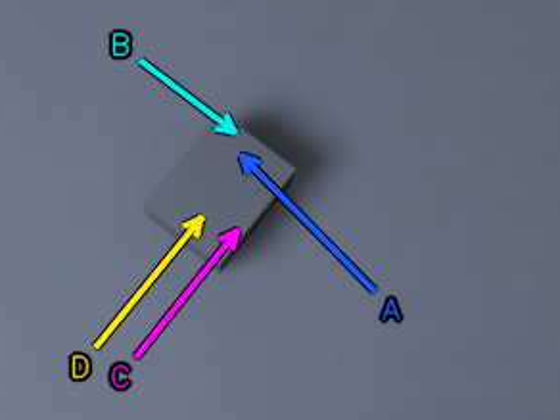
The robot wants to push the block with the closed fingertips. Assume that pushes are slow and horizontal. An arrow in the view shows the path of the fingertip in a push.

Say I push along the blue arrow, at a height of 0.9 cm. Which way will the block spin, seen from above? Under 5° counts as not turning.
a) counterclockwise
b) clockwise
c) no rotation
a
